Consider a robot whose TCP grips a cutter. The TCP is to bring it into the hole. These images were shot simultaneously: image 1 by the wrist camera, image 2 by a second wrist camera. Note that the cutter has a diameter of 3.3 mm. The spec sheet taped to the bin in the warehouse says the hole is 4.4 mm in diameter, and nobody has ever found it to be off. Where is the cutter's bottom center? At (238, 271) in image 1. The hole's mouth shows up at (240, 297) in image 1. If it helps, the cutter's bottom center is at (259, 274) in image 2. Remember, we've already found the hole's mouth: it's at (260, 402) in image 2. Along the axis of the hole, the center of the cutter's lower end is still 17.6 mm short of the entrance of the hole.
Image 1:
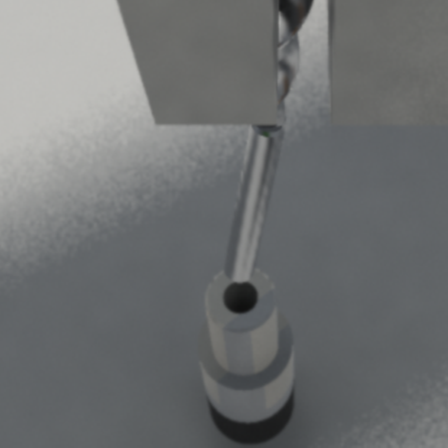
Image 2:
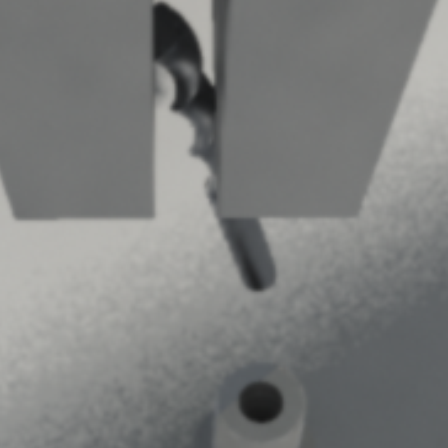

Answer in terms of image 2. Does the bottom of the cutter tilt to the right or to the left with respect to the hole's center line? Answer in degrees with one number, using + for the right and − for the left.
8
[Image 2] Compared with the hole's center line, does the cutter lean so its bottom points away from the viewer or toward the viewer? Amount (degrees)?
Away, 10°
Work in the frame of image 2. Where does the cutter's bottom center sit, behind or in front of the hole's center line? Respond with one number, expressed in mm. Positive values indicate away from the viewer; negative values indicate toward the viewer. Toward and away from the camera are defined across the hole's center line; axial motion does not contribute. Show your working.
Image 2: bottom at (259, 274), hole at (260, 402)
Image 1: bottom at (238, 271), hole at (240, 297)
Let g be the gap along the axis, d the offset away from image 2's camera, and s the offset to the right in image 2
s ≈ -1.6 mm
In image 2 it looks 11.3 mm out along the axis: 0.38 g + 0.93 d + 0.01 s = 11.3
In image 1 it looks 2.7 mm out along the axis: 0.43 g - 0.87 d + 0.25 s = 2.7
Solving: g = 17.4 mm, d = 5.0 mm
=> 5.0
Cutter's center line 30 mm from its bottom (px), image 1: (278, 74)
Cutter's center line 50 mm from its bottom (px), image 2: (171, 43)
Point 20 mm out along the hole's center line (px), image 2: (271, 316)
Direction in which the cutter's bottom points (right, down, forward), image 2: [0.16, 0.30, 0.94]
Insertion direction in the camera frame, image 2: [0.00, 0.45, 0.89]
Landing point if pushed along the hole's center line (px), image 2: (250, 353)
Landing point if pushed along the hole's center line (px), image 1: (245, 337)
